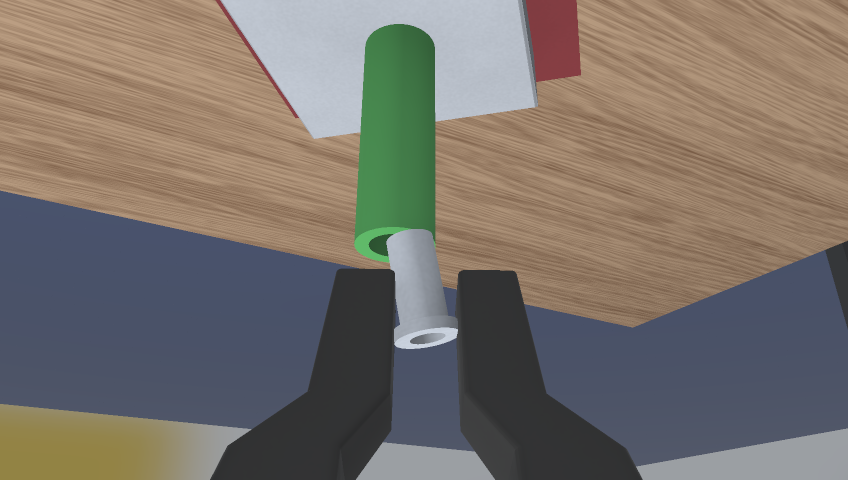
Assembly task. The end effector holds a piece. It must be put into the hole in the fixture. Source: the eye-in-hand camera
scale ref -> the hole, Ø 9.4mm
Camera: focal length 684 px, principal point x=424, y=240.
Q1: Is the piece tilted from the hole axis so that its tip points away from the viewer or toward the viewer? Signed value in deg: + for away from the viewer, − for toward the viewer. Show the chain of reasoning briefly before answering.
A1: Tip at x=409, y=239
10 mm back along its center line: x=419, y=293
If it were straight, that would be at x=408, y=293
The difference has a component of 1.0 px away from the viewer
At about 2.27 px/mm, that's 1.0 / 2.27 = 0.4 mm
Its tail end leans asin(0.4 / 10) = 2° that way, so its tip points toward the viewer
=> -2
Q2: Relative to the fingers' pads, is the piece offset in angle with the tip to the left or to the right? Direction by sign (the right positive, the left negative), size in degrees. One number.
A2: -10
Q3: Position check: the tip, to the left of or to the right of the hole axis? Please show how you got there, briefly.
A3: Tip at x=409, y=239, hole at x=395, y=245
Gap along the axis ≈ 0.9 mm
Pushed straight in, it lands at x=409, y=234
Its miss has a component of 14.3 px to the right
Scale that way ≈ 5.69 px/mm
Offset = 14.3 / 5.69 = 2.5 mm
=> right
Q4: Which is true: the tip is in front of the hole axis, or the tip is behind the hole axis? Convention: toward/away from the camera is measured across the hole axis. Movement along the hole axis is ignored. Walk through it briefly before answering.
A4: Tip at x=409, y=239, hole at x=395, y=245
Gap along the axis ≈ 0.9 mm
Pushed straight in, it lands at x=409, y=234
Its miss has a component of 11.6 px toward the viewer
Scale that way ≈ 2.54 px/mm
Offset = 11.6 / 2.54 = 4.6 mm
=> in front
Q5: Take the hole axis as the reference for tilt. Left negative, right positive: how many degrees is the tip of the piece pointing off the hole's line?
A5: -10°
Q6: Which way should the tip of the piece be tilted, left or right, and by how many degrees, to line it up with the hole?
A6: Right, 10 degrees
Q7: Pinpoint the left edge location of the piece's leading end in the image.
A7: x=386, y=242
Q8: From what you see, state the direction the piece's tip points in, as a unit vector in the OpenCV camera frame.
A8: [-0.17, -0.90, 0.39]
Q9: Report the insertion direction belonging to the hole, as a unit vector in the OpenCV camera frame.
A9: [0.00, -0.89, 0.45]
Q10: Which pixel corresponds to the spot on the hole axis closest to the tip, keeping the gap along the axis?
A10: x=394, y=250
